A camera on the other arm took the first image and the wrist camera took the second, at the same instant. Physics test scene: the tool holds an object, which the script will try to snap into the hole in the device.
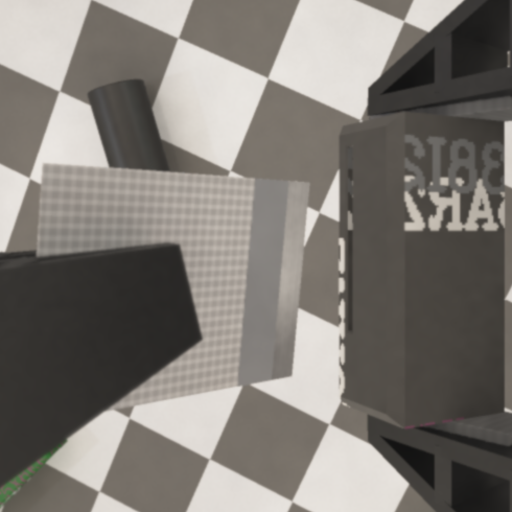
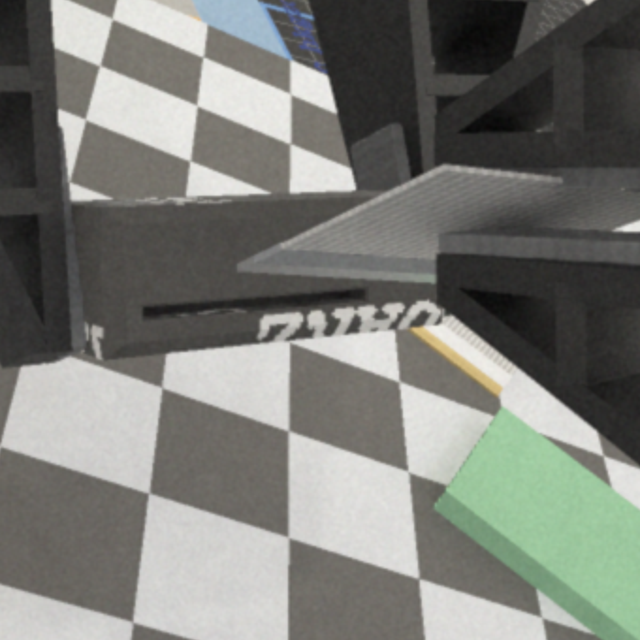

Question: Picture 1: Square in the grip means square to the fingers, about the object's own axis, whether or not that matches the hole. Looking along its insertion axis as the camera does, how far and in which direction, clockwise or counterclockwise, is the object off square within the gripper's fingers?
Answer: It's 7° clockwise off square in the fingers.
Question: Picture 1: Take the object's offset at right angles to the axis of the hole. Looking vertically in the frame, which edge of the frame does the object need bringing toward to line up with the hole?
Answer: The top edge
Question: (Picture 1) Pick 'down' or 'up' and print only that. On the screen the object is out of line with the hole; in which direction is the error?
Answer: down
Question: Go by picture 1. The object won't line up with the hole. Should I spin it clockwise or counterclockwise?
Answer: Spin it 7° counterclockwise.
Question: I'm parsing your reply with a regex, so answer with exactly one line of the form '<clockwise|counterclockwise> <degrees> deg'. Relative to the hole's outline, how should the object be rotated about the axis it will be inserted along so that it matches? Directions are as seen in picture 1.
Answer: counterclockwise 7 deg
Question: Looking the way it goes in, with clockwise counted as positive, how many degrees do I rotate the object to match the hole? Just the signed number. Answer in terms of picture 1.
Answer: -7
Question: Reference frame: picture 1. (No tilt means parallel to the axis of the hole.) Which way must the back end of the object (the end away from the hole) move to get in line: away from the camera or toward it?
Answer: Away from the camera
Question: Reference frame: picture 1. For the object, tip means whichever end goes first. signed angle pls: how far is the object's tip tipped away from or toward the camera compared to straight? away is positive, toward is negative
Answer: +16°
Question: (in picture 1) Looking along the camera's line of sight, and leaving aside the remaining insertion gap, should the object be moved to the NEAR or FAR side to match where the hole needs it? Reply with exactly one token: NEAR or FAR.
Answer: FAR
